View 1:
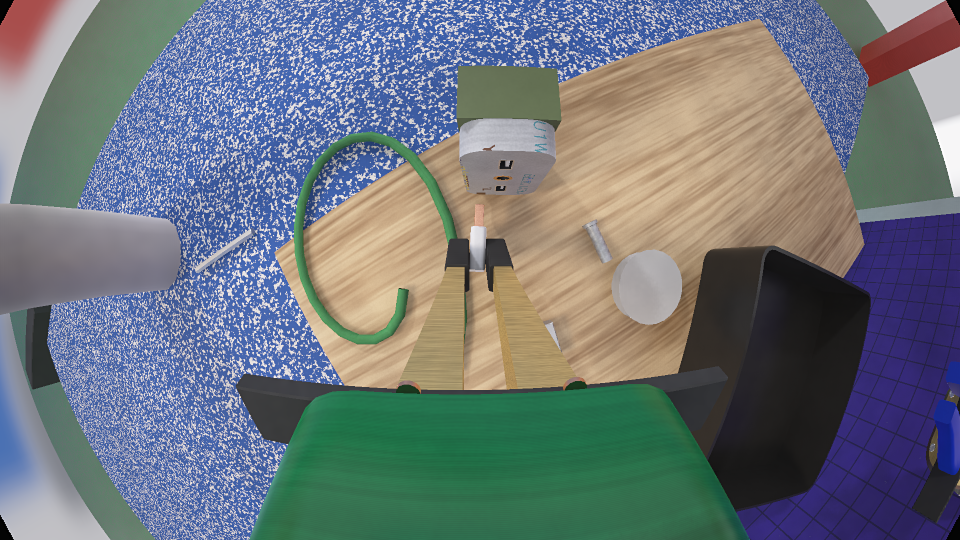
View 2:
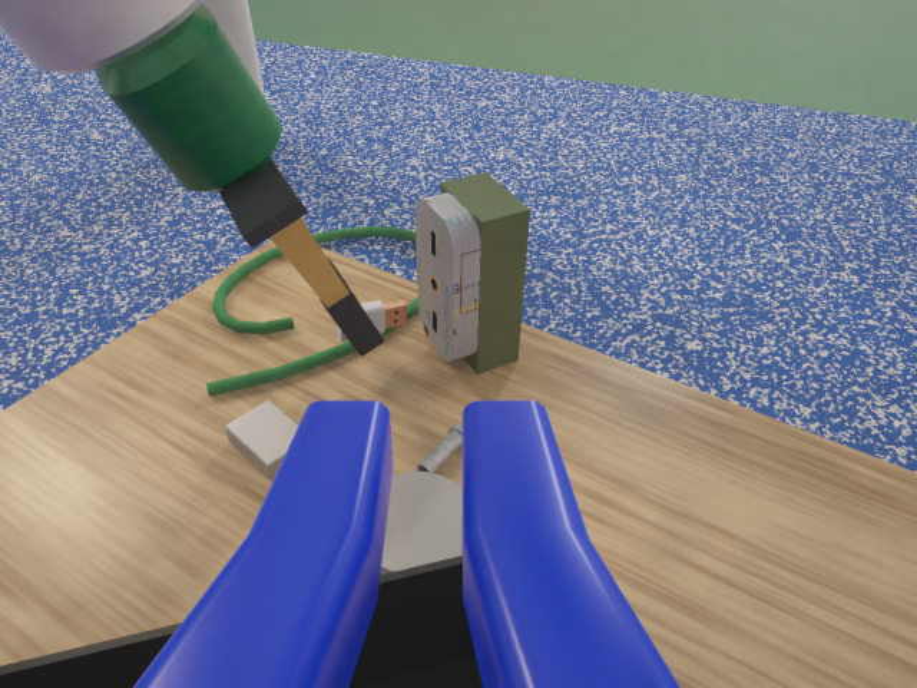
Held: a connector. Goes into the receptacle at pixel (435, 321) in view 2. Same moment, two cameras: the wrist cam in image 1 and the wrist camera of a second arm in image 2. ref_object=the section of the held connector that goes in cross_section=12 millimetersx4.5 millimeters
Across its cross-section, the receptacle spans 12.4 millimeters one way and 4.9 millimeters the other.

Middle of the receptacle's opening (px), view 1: [500, 188]
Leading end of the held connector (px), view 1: [479, 206]
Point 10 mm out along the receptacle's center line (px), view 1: [500, 206]
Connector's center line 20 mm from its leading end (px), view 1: [477, 244]
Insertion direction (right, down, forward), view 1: [0.00, -1.00, -0.02]
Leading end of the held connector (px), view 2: [405, 312]
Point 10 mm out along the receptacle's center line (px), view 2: [416, 327]
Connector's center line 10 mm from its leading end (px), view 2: [386, 315]
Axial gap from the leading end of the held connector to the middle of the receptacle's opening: 10.6 mm
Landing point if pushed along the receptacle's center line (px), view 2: [424, 306]
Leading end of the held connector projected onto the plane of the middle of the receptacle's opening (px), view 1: [479, 187]
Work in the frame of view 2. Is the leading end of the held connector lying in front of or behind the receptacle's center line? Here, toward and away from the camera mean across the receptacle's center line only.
Behind
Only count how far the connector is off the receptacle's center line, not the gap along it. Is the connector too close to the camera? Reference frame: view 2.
No.
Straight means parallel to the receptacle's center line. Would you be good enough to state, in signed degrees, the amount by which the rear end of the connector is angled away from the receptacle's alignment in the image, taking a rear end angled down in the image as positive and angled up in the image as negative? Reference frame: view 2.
-5°
